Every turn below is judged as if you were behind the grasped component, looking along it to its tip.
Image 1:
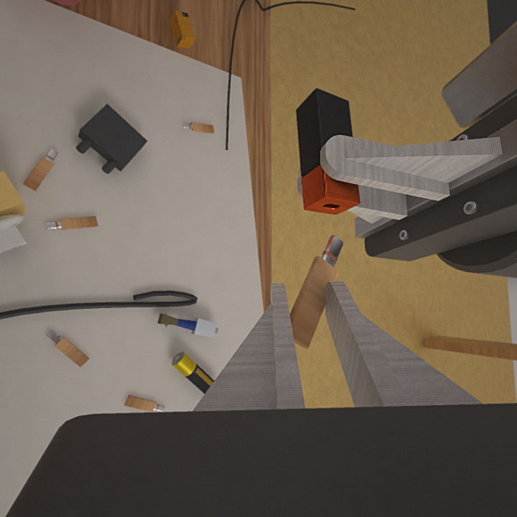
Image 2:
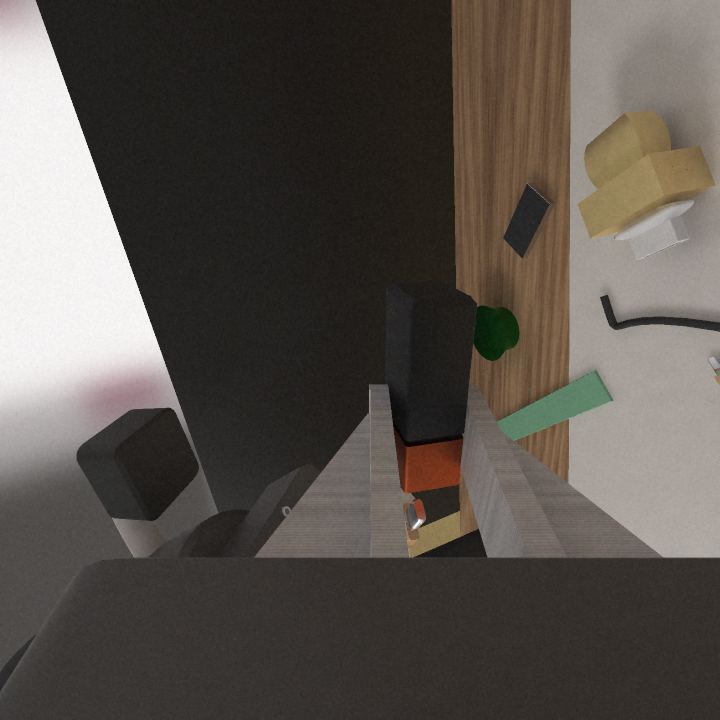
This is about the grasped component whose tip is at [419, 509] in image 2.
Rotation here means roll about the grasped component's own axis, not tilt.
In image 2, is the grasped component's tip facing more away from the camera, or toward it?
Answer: toward

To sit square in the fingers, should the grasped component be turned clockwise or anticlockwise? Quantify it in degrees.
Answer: 30.8° anticlockwise
